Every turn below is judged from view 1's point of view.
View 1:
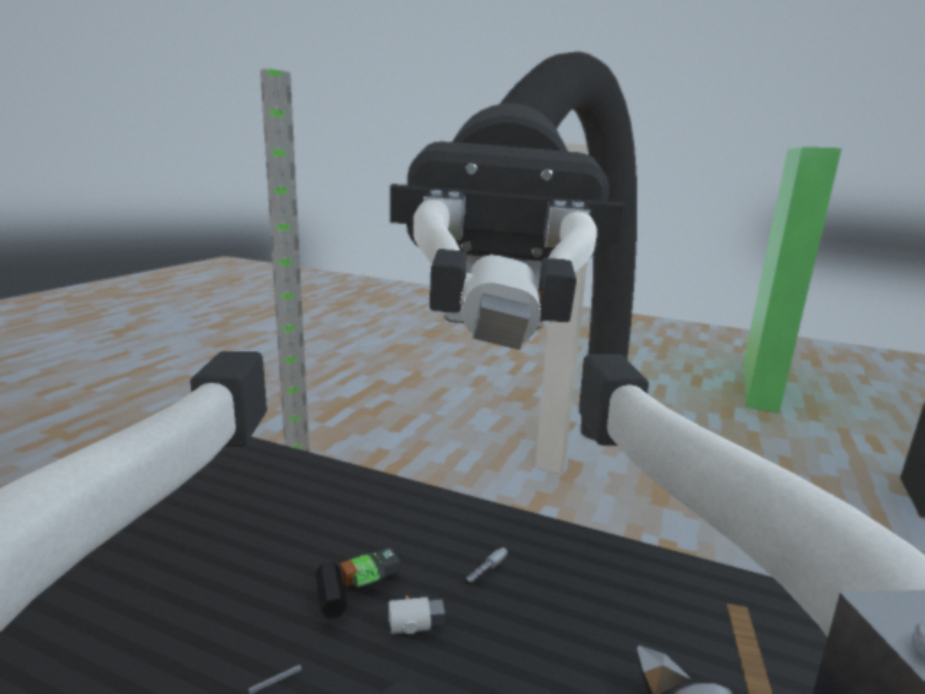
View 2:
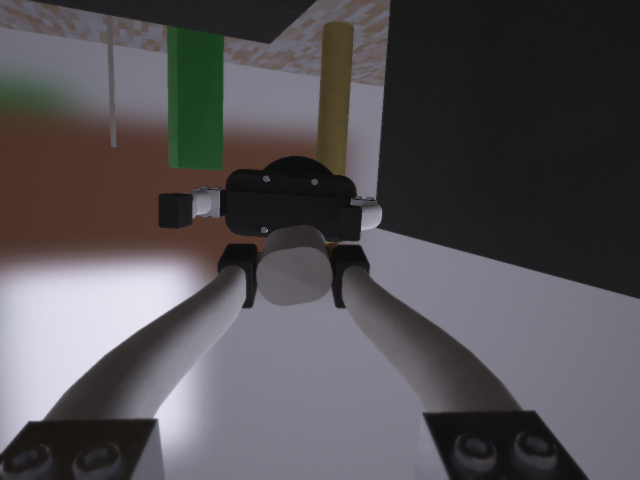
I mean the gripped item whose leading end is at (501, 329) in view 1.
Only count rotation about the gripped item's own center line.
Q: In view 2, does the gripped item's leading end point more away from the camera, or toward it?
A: Away
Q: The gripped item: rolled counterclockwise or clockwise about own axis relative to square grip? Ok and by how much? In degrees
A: Clockwise, 9.9 deg
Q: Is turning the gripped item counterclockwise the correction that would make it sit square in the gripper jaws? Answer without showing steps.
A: Yes
